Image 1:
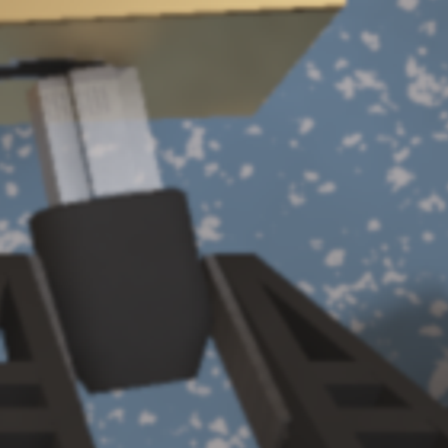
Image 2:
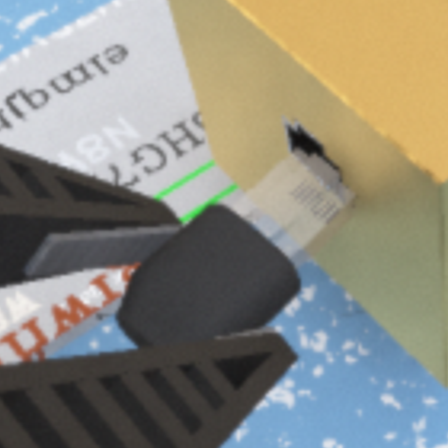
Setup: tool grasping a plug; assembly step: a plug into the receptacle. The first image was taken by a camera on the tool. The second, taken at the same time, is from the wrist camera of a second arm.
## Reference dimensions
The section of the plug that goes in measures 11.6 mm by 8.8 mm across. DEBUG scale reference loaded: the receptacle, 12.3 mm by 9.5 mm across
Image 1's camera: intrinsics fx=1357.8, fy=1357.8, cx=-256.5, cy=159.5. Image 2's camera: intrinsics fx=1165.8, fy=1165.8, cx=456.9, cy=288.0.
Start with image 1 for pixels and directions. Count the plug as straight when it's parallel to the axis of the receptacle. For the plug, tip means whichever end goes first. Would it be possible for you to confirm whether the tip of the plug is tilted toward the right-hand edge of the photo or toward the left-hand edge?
It is tilted toward the left-hand edge.

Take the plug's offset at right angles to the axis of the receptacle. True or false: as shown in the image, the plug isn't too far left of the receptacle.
True

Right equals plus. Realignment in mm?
-4.3 mm

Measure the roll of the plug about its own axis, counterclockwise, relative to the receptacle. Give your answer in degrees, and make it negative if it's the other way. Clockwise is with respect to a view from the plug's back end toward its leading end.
-11.7

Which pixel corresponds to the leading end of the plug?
(79, 78)

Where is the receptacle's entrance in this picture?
(41, 70)

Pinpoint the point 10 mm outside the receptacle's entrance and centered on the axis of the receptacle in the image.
(44, 153)

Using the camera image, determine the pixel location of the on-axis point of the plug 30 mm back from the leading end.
(131, 330)

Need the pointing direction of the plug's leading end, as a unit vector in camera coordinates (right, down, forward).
[-0.15, -0.97, 0.19]

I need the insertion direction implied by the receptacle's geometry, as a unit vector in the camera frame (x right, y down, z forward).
[0.00, -0.99, 0.16]

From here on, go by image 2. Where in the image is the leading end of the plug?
(326, 181)

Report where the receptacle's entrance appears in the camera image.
(313, 160)

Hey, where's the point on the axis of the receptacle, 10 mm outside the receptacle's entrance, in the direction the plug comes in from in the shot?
(261, 195)

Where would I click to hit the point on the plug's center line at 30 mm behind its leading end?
(181, 316)

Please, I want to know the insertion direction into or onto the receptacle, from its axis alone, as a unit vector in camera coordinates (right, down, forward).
[0.74, -0.57, 0.36]

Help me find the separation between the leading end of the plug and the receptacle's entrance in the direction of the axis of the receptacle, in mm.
1.1 mm

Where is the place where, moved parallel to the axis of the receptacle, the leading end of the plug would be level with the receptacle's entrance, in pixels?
(332, 177)

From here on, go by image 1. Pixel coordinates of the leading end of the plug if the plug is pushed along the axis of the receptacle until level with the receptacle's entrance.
(79, 69)

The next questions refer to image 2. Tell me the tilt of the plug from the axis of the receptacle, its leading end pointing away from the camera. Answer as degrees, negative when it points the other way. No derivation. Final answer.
+4.9

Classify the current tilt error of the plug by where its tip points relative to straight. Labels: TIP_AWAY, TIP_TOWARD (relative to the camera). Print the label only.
TIP_AWAY
